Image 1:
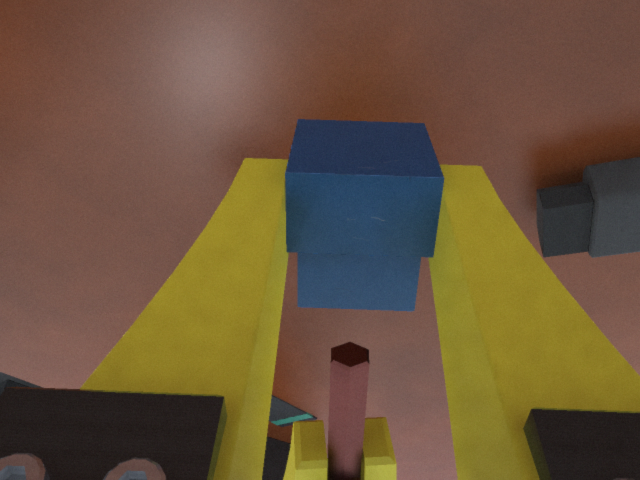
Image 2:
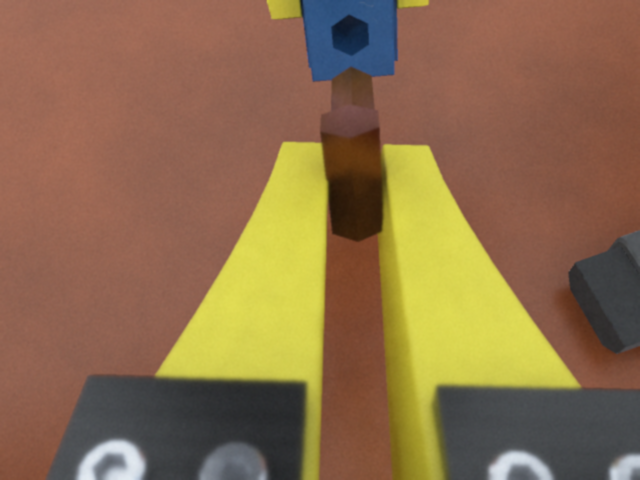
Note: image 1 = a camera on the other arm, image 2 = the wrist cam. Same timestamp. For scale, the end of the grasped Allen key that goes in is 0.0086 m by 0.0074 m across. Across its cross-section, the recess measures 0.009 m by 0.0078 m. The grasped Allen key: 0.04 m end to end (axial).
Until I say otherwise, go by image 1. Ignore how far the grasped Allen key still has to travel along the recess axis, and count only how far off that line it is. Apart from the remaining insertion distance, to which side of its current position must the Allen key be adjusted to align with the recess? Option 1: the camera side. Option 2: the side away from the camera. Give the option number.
1
